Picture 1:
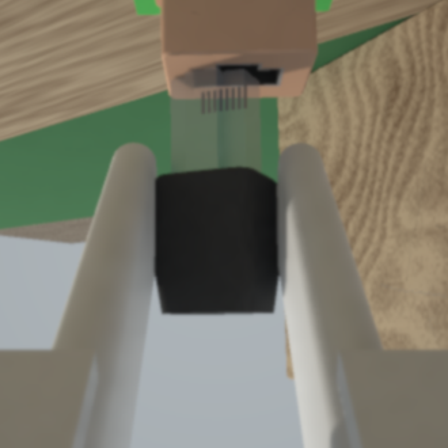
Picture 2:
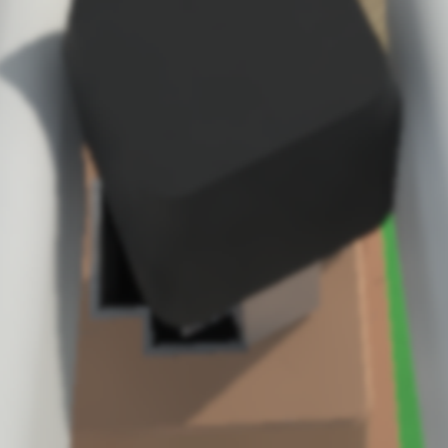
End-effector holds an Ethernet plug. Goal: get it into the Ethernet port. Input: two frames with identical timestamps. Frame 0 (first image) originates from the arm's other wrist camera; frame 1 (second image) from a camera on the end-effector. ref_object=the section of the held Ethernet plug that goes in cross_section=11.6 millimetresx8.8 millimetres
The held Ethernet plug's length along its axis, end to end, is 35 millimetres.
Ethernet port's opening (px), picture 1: [237, 77]
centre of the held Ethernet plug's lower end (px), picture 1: [215, 79]
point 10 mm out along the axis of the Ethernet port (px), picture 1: [239, 143]
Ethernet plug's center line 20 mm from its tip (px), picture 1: [217, 212]
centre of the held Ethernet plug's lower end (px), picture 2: [245, 240]
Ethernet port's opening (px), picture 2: [193, 243]
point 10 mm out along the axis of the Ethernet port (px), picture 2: [184, 193]
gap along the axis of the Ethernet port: 0 mm
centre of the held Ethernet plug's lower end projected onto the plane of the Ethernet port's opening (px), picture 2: [246, 241]
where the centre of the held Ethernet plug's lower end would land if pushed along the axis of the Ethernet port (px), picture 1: [215, 78]

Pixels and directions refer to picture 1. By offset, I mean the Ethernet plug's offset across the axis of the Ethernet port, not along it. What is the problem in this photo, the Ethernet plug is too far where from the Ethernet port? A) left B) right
A

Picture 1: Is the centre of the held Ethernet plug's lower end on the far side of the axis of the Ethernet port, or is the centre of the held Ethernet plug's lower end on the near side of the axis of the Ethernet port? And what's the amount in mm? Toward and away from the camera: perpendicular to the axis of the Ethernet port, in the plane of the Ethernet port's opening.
0 mm

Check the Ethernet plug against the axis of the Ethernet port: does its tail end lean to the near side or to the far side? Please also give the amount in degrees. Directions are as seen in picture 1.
0.0 degrees

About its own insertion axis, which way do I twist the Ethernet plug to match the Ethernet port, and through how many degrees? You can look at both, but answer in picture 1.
Clockwise, through 23.0 degrees.

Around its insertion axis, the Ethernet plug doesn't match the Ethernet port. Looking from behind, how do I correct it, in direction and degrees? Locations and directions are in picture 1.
Clockwise by 23.0°
